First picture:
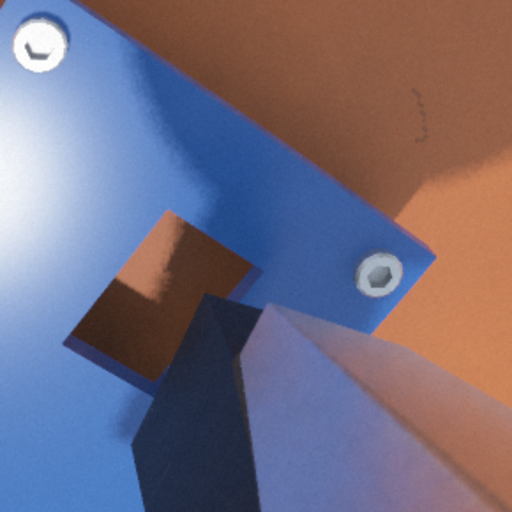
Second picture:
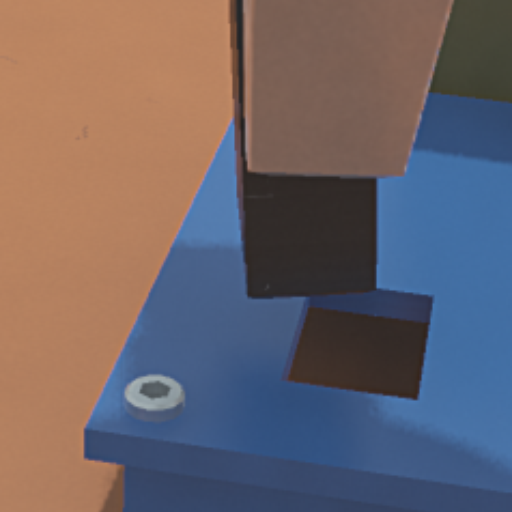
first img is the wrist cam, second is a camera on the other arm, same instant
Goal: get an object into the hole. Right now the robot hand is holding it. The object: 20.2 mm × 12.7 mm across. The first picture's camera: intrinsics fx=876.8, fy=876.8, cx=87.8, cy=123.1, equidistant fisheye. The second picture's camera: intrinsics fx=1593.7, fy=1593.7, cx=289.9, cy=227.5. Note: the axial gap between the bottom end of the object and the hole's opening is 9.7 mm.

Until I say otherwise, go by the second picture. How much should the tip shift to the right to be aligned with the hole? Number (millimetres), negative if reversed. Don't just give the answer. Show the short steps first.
Tip at (303, 247), hole at (361, 336)
Gap along the axis ≈ 9.7 mm
Pushed straight in, it lands at (296, 327)
Its miss has a component of 65.2 px to the left
Scale that way ≈ 9.41 px/mm
Offset = 65.2 / 9.41 = 6.9 mm
=> 6.9
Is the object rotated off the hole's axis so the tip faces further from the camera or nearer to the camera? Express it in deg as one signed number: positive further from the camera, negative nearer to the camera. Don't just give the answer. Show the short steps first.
If it were straight, the object would be seen about 62° from end-on
It's seen about 58° from end-on
Its tail end leans 62 - 58 = 4° nearer to the camera, so its tip points further from the camera
=> 4
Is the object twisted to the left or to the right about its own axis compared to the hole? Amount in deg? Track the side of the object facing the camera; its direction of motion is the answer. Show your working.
Across its tip, its midline runs from (250, 250) to (356, 244)
Matched to the hole, that would run from (251, 244) to (355, 251)
So it's rolled about 13° to the right
=> 13 deg right
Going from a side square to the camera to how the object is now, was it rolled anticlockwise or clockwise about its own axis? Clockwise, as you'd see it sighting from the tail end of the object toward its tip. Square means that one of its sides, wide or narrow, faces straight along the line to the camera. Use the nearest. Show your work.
Across its tip, its midline runs from (250, 250) to (356, 244)
Square to the camera, that would run from (250, 248) to (356, 246)
So it's rolled about 4° anticlockwise
=> Anticlockwise
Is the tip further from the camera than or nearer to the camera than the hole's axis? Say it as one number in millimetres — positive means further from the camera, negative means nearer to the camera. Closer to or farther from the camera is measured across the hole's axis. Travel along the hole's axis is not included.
0.4
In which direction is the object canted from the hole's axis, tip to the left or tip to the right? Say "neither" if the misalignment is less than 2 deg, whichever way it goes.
Right
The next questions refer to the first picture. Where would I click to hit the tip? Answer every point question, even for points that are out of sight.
(217, 381)
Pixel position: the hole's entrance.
(161, 309)
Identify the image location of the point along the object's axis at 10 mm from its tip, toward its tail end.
(238, 435)
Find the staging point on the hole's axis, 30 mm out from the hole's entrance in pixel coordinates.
(178, 474)
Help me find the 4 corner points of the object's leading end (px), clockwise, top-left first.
(207, 298), (297, 324), (226, 455), (140, 435)
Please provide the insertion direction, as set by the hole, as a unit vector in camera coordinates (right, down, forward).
[0.02, -0.29, 0.96]
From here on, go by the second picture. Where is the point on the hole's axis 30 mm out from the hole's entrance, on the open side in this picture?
(389, 73)
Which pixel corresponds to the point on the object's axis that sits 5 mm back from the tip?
(302, 206)
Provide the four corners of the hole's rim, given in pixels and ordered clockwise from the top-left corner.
(310, 278), (434, 296), (418, 400), (280, 380)
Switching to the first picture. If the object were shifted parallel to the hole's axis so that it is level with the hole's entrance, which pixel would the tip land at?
(209, 336)
